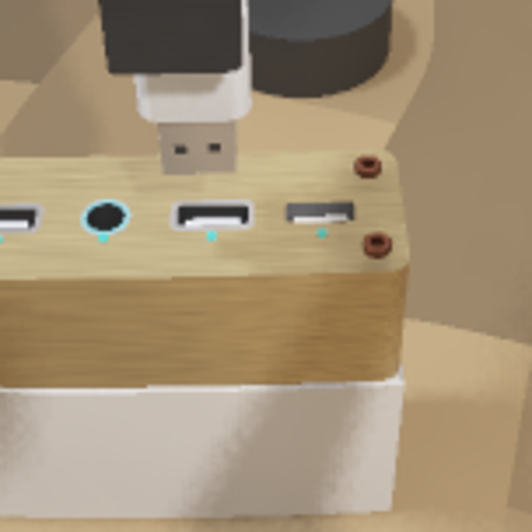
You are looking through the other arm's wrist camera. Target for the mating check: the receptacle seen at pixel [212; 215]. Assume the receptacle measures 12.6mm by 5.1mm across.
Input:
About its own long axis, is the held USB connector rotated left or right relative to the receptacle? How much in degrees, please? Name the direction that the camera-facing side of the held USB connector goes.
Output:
0.0 degrees
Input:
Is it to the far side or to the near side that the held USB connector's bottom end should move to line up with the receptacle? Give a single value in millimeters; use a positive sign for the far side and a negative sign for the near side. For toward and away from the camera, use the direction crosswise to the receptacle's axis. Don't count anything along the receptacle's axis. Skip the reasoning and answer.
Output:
7.7
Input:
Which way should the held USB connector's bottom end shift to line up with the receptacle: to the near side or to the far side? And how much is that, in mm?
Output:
7.7 mm to the far side
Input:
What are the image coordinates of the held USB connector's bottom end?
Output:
(200, 165)
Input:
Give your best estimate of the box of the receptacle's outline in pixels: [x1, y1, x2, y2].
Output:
[176, 204, 247, 226]
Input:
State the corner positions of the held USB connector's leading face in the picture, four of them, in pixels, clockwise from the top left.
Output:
(163, 156), (237, 155), (237, 174), (162, 176)
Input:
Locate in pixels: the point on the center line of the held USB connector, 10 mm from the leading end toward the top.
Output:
(196, 118)
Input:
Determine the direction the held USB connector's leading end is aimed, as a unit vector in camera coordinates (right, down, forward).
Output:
[-0.03, 0.77, 0.64]
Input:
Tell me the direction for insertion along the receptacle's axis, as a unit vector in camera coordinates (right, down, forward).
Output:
[-0.03, 0.77, 0.64]
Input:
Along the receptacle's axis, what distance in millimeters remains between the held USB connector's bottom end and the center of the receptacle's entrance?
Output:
19.3 mm
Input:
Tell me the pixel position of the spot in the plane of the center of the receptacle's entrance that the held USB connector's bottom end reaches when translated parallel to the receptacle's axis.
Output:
(207, 247)
